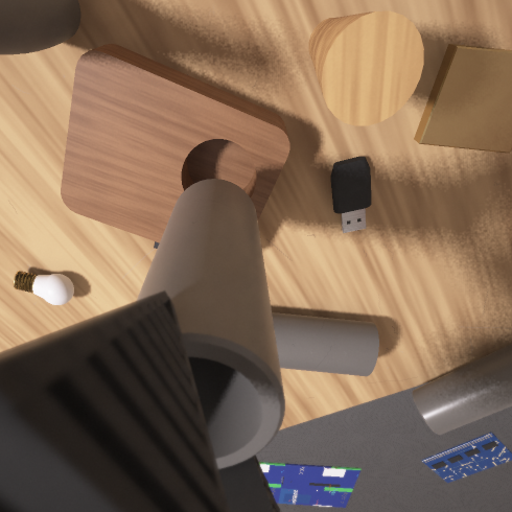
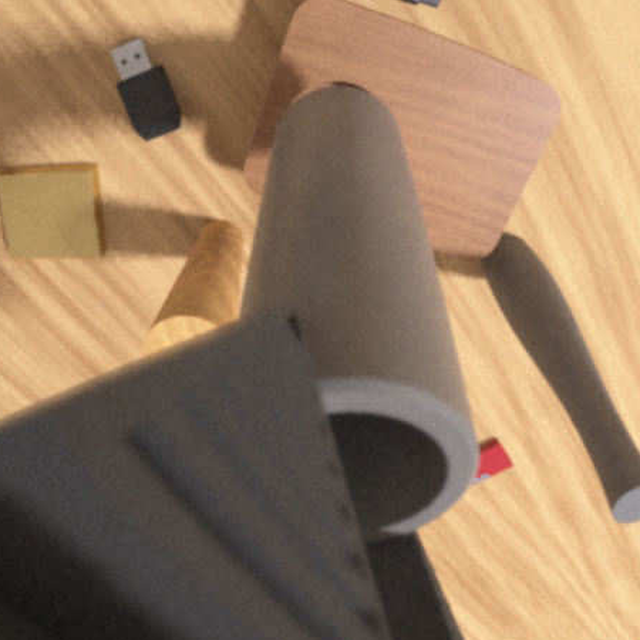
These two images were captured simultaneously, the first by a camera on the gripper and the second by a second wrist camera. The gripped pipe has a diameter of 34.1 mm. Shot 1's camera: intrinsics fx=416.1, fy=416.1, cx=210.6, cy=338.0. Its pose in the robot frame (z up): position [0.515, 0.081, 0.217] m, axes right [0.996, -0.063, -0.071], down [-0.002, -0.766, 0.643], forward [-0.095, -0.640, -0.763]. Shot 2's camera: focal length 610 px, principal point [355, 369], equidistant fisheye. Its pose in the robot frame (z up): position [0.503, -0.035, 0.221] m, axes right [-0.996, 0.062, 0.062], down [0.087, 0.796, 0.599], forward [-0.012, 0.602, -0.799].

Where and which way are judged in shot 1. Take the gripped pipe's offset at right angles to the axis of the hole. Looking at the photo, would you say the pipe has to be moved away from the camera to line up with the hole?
No
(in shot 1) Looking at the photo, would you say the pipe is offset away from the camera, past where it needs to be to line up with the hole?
Yes
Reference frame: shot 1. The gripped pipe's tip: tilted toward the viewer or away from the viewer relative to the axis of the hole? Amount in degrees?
away, 7°
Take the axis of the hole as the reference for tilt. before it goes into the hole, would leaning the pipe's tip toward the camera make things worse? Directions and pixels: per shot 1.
no
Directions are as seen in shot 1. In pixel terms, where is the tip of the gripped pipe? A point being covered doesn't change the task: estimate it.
[214, 223]
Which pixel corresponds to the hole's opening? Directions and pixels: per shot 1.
[218, 179]
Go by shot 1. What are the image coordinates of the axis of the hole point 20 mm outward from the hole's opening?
[215, 195]
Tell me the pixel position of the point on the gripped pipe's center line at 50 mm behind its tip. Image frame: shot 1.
[208, 277]
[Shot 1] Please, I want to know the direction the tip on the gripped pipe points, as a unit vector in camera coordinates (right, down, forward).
[0.04, -0.55, 0.83]
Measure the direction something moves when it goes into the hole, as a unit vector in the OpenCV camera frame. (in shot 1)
[0.07, -0.64, 0.76]
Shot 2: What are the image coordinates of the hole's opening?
[335, 131]
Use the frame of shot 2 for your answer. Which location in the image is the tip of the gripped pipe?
[337, 145]
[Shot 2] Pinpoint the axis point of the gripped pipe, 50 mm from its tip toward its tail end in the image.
[340, 240]
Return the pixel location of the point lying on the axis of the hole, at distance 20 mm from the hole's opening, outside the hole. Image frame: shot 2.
[337, 148]
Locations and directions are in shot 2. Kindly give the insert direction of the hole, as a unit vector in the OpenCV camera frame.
[-0.06, -0.60, 0.80]
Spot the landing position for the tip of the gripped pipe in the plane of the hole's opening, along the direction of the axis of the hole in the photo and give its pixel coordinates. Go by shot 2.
[333, 116]
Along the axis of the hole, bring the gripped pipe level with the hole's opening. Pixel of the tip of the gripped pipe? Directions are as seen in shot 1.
[219, 190]
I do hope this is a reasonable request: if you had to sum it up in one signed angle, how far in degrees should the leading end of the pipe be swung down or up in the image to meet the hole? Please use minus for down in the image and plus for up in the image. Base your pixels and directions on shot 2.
-6°
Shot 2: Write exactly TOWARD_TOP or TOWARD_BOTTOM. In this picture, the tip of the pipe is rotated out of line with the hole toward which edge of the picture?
TOWARD_TOP
